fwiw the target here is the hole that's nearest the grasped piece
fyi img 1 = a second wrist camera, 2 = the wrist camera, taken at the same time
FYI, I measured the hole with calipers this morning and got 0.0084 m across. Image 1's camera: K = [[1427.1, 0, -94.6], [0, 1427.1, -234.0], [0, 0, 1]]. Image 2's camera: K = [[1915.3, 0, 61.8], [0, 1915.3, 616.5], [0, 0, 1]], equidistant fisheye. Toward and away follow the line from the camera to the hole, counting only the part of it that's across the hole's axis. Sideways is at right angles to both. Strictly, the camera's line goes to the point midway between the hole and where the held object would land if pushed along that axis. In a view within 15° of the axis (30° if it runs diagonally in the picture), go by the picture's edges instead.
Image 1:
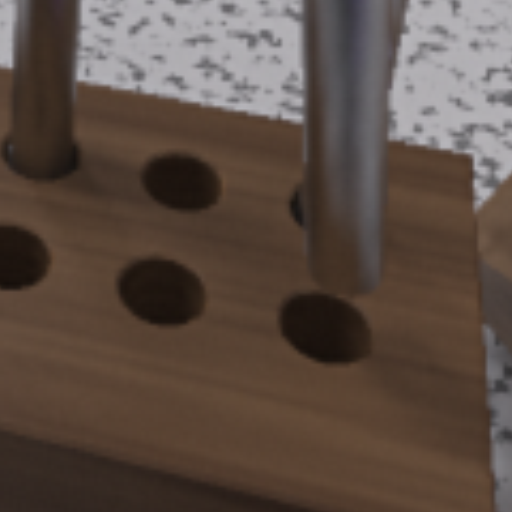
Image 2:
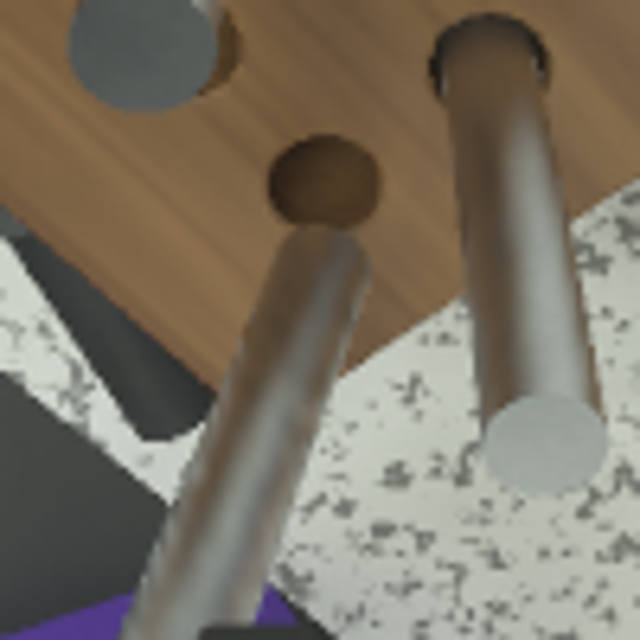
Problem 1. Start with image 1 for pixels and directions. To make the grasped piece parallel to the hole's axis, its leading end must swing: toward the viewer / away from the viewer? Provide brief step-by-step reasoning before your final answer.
If it were straight, the grasped piece would be seen about 45° from end-on
It's seen about 35° from end-on
Its rear end leans 45 - 35 = 10° toward the viewer, so its leading end points away from the viewer
Final answer: toward
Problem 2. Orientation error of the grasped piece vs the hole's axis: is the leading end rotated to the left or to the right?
right
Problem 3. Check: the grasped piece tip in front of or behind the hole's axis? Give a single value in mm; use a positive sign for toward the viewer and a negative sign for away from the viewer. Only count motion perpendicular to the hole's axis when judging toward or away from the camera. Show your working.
Image 1: leading end at (345, 264), hole at (326, 325)
Image 2: leading end at (323, 265), hole at (325, 188)
Let g be the gap along the axis, d the offset away from image 1's camera, and s the offset to the right in image 1
s ≈ 0.7 mm
In image 1 it looks 5.6 mm out along the axis: 0.68 g + 0.73 d = 5.6
In image 2 it looks 5.4 mm out along the axis: 0.52 g - 0.49 d + 0.7 s = 5.4
Solving: g = 8.9 mm, d = -0.6 mm
Final answer: +0.6
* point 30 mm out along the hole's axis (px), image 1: (372, 75)
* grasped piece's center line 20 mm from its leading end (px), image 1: (345, 117)
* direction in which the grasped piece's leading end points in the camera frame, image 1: [0.17, 0.81, 0.57]
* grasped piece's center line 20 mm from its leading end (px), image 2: (256, 445)
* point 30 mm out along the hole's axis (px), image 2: (326, 444)
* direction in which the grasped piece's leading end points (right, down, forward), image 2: [0.31, -0.69, 0.65]
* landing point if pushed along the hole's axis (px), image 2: (322, 199)
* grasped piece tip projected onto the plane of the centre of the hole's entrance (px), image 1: (332, 332)
